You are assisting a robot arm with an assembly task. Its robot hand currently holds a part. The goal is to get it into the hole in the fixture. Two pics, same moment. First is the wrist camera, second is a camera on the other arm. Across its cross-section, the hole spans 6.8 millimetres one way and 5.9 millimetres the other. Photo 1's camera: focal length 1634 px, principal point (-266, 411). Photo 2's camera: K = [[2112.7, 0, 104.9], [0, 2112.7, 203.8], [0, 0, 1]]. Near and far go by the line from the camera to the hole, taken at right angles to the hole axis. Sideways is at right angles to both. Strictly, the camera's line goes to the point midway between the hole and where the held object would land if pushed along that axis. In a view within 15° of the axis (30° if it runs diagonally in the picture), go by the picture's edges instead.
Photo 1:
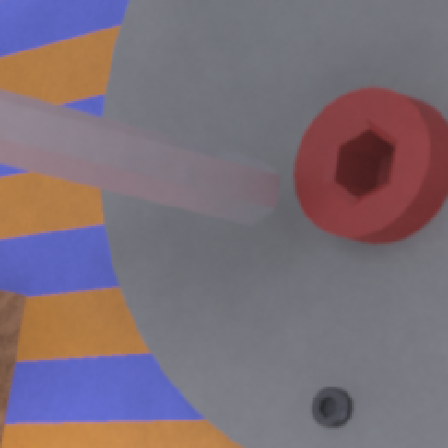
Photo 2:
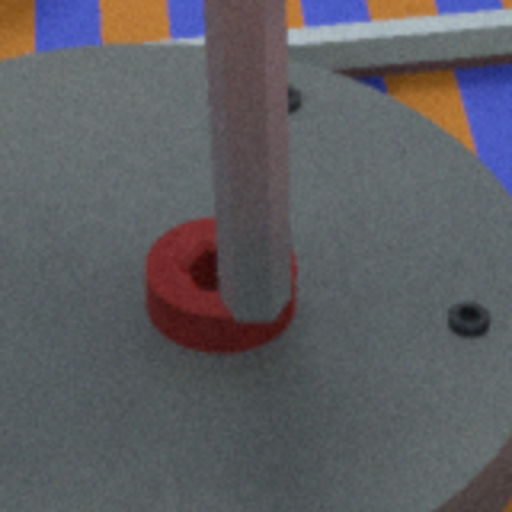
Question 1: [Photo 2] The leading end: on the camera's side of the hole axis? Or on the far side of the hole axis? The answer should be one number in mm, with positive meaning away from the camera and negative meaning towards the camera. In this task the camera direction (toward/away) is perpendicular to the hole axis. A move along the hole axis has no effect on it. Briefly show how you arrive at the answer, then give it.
Photo 2: leading end at (255, 299), hole at (220, 265)
Photo 1: leading end at (260, 193), hole at (358, 162)
Let g be the gap along the axis, d the offset away from photo 2's camera, and s the offset to the right in photo 2
s ≈ 3.3 mm
In photo 2 it looks -3.2 mm out along the axis: 0.75 g + 0.66 d - 0.01 s = -3.2
In photo 1 it looks 7.6 mm out along the axis: 0.58 g - 0.78 d - 0.25 s = 7.6
Solving: g = 3.2 mm, d = -8.4 mm
Final answer: -8.4
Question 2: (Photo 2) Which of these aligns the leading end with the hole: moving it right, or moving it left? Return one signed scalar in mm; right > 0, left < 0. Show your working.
Leading end at (255, 299), hole at (220, 265)
Gap along the axis ≈ 3.3 mm
Pushed straight in, it lands at (255, 325)
Its miss has a component of 34.7 px right
Scale that way ≈ 10.63 px/mm
Offset = 34.7 / 10.63 = 3.3 mm
Final answer: -3.3
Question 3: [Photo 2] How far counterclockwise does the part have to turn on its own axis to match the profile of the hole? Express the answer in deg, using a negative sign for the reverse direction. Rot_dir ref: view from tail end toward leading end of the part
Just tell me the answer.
-2
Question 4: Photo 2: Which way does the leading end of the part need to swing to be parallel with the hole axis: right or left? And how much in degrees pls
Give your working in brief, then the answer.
Leading end at (255, 299)
30 mm back along its center line: (247, 67)
If it were straight, that would be at (259, 30)
The difference has a component of 12.2 px left
At about 12.25 px/mm, that's 12.2 / 12.25 = 1.0 mm
Its tail end leans asin(1.0 / 30) = 2° that way, so its leading end points right
Final answer: left, 2 degrees
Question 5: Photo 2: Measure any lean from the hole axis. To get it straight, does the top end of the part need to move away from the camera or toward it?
Away
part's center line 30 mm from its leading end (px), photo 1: (18, 131)
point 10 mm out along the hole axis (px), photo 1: (296, 143)
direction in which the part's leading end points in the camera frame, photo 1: [0.88, 0.13, 0.46]
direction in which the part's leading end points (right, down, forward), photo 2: [0.08, 0.66, 0.75]
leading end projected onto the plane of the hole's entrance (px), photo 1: (279, 199)
